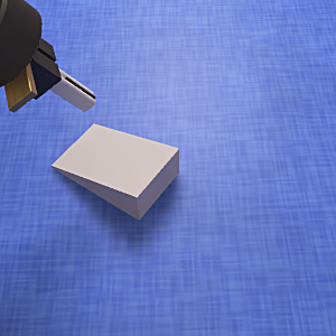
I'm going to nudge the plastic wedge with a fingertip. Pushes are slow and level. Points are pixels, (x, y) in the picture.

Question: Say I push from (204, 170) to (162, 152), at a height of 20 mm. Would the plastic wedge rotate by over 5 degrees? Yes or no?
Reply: Yes
